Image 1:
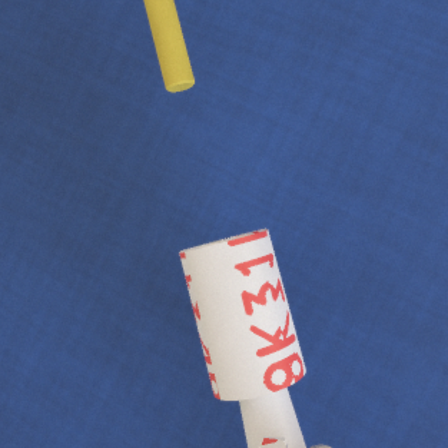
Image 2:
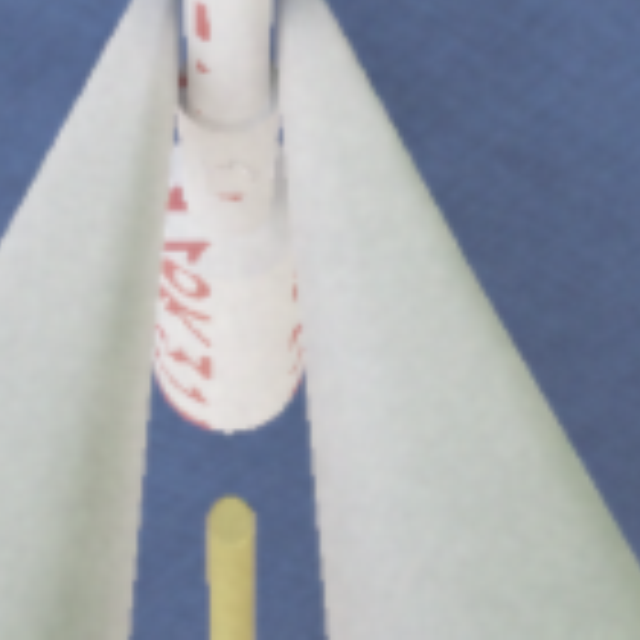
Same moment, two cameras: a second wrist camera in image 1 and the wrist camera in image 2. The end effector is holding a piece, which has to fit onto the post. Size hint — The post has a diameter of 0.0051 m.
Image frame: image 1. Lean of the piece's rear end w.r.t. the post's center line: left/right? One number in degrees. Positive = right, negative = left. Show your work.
Leading end at (223, 239)
30 mm back along its center line: (270, 423)
If it were straight, that would be at (270, 423)
The difference has a component of 0.0 px right
At about 6.24 px/mm, that's 0.0 / 6.24 = 0.0 mm
Its rear end leans asin(0.0 / 30) = 0° that way
Answer: 0
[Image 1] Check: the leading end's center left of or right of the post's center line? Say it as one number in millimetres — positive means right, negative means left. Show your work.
Leading end at (223, 239), post at (180, 87)
Gap along the axis ≈ 26.8 mm
Pushed straight on, it lands at (185, 90)
Its miss has a component of 3.4 px right
Scale that way ≈ 5.74 px/mm
Offset = 3.4 / 5.74 = 0.6 mm
Answer: 0.6
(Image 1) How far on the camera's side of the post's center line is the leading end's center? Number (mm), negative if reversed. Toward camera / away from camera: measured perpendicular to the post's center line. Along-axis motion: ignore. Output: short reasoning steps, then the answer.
Image 1: leading end at (223, 239), post at (180, 87)
Image 2: leading end at (229, 350), post at (231, 520)
Let g be the gap along the axis, d the offset away from image 1's camera, and s the offset to the right in image 1
s ≈ 0.6 mm
In image 1 it looks 26.4 mm out along the axis: 0.96 g + 0.28 d = 26.4
In image 2 it looks 13.6 mm out along the axis: 0.42 g + 0.9 d + 0.13 s = 13.6
Solving: g = 26.8 mm, d = 2.5 mm
Answer: -2.5
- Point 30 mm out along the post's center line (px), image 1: (225, 259)
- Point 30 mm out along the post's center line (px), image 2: (231, 357)
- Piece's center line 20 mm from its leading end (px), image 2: (228, 223)
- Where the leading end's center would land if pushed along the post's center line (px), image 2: (229, 494)
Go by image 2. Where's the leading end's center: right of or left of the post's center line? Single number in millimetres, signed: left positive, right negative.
0.2
